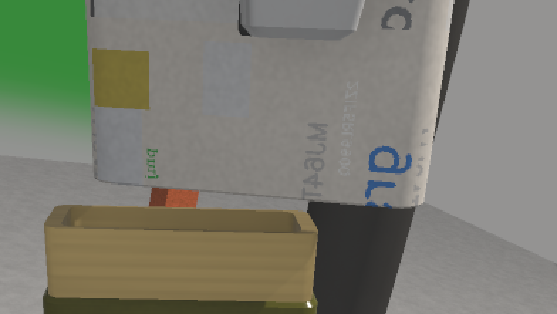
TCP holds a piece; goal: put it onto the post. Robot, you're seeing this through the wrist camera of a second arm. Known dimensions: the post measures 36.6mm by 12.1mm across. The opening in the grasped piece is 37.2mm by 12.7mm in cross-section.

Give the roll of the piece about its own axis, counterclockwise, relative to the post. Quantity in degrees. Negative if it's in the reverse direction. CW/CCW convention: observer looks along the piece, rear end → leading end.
-16
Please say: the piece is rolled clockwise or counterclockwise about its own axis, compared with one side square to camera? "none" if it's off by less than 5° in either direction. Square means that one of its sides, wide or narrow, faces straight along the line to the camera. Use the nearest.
clockwise
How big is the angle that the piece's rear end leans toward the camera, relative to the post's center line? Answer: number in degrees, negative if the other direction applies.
1
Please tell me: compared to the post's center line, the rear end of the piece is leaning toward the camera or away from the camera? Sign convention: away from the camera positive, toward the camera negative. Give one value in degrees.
-1
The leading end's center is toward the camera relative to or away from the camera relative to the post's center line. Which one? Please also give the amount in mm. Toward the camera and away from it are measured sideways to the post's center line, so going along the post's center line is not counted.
toward, 8 mm
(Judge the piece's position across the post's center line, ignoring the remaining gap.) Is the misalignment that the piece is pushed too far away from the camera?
No
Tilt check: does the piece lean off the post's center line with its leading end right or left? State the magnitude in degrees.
0°
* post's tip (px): (182, 218)
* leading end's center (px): (258, 181)
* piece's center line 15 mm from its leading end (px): (265, 52)
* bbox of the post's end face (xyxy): [41, 204, 320, 234]
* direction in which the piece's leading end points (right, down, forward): [-0.03, 0.90, 0.43]
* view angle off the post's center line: 75°
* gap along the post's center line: 7 mm
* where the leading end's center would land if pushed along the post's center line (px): (255, 238)
